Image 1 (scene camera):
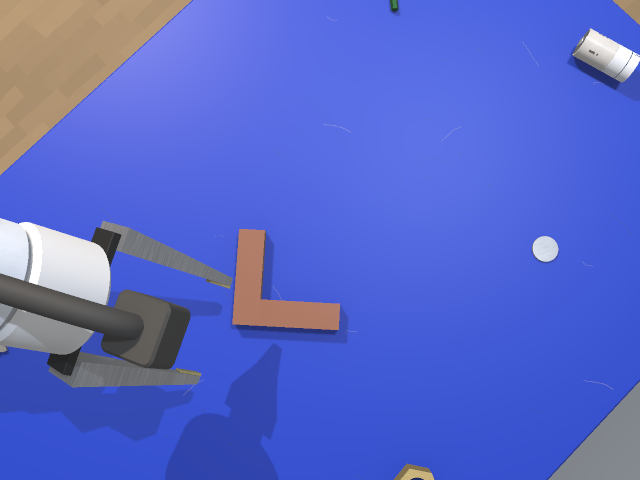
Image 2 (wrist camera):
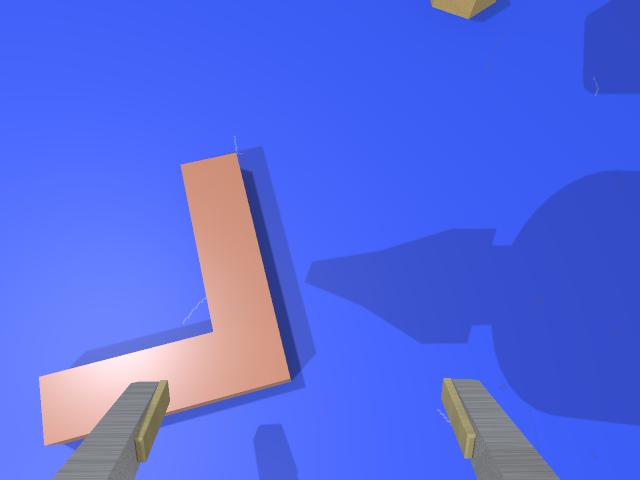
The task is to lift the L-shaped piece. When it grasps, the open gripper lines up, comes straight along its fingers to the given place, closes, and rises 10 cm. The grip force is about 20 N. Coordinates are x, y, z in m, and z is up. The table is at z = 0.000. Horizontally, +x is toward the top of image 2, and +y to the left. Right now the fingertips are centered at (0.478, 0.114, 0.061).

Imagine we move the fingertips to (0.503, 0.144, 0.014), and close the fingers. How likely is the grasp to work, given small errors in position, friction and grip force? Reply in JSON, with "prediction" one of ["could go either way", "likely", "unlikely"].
{"prediction": "could go either way"}
